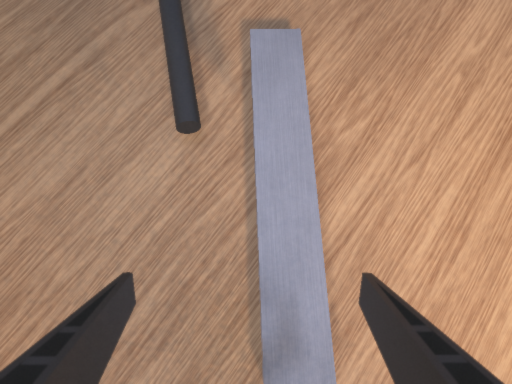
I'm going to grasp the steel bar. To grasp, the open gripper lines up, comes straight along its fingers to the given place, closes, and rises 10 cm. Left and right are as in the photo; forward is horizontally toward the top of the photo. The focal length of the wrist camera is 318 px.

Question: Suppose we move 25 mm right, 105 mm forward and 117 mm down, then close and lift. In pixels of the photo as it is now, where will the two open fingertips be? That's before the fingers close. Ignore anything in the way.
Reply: (234, 150) and (328, 151)

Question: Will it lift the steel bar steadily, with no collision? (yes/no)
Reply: no
